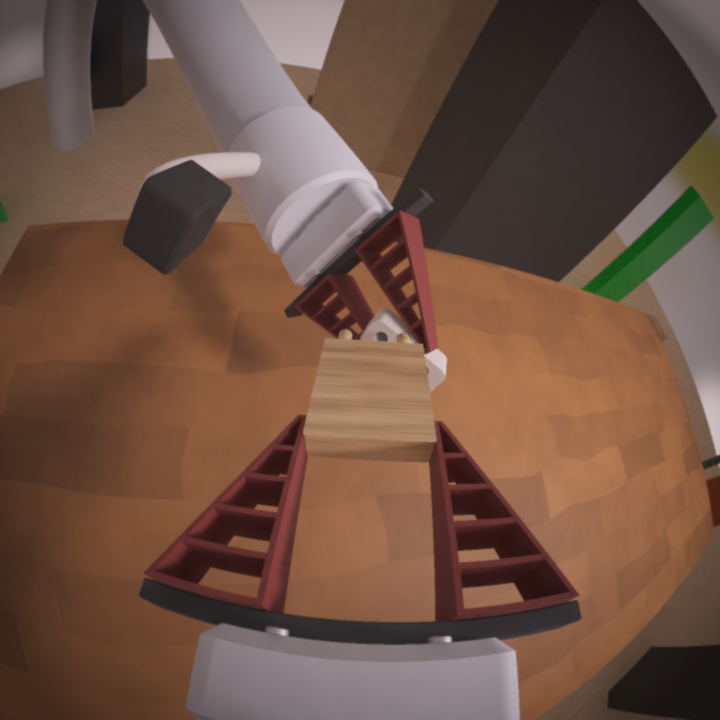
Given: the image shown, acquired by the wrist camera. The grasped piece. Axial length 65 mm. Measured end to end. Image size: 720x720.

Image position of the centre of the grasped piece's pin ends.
(374, 335)
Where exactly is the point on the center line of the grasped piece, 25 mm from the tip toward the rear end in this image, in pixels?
(372, 369)
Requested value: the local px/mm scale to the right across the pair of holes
2.0
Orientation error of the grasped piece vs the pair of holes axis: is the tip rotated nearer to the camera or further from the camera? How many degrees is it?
5° nearer
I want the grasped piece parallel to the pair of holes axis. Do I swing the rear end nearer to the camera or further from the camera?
nearer
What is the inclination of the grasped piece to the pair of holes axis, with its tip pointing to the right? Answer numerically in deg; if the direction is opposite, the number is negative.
-13
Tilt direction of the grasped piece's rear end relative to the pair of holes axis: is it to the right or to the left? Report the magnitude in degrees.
13° right
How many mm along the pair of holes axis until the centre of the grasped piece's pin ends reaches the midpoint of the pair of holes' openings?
6.3 mm
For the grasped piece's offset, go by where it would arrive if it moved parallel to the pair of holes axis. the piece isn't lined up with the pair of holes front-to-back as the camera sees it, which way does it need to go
back, away from the camera
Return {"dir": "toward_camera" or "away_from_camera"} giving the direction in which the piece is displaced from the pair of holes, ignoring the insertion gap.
{"dir": "toward_camera"}
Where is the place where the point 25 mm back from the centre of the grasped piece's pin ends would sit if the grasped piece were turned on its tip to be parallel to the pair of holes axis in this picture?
(360, 361)
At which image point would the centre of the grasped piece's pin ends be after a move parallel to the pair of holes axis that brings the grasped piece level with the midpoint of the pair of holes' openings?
(376, 330)
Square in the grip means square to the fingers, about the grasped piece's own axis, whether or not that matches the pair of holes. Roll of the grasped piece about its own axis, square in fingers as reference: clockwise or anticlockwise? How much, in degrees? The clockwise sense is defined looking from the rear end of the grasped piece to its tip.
1° clockwise
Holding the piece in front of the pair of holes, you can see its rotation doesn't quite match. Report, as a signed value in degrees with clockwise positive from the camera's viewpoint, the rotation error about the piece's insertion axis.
-33 degrees
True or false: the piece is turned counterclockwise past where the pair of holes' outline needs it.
True
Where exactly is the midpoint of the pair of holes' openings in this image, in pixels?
(402, 354)
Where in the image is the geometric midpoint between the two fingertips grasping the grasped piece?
(369, 430)
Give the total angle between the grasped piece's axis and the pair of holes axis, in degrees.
14
